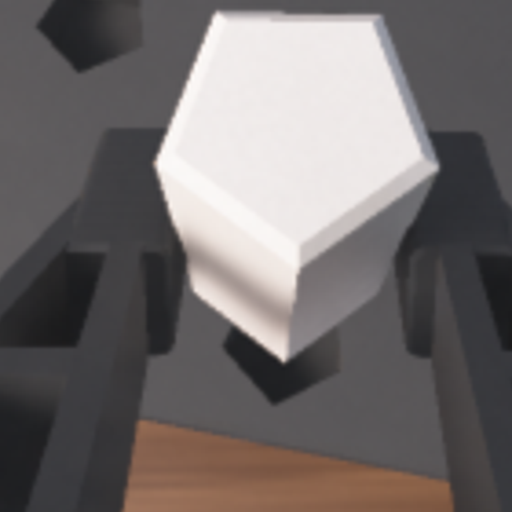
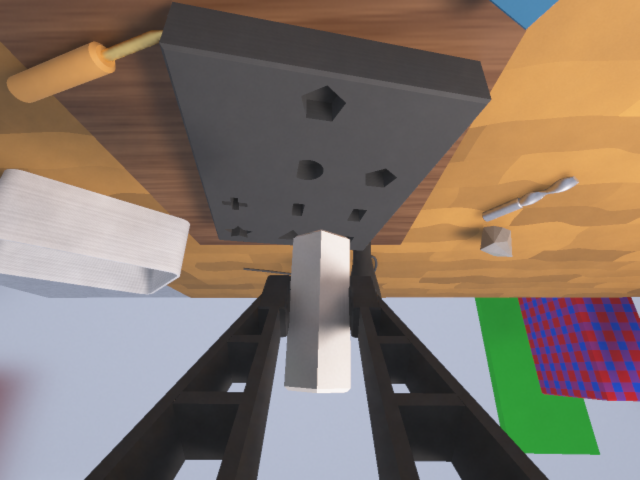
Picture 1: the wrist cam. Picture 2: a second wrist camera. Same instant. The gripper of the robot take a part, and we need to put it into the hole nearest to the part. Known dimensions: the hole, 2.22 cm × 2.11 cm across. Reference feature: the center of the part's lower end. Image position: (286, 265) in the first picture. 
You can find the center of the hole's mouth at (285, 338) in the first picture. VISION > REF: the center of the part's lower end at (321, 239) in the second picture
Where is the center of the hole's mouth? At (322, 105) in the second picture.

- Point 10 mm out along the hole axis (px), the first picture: (285, 330)
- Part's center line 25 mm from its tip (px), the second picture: (319, 302)
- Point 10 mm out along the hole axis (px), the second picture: (322, 120)
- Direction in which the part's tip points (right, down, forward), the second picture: [0.03, -0.93, 0.37]
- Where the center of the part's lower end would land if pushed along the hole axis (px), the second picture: (322, 105)
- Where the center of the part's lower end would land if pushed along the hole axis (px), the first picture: (287, 338)
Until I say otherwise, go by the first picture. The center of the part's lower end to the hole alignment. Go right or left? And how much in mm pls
0.2 mm left
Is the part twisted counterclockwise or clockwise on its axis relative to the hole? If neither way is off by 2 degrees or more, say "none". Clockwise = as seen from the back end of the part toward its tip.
Counterclockwise
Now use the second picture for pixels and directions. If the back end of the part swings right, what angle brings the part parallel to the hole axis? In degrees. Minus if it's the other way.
1
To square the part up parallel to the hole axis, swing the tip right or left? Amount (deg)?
1 degree left
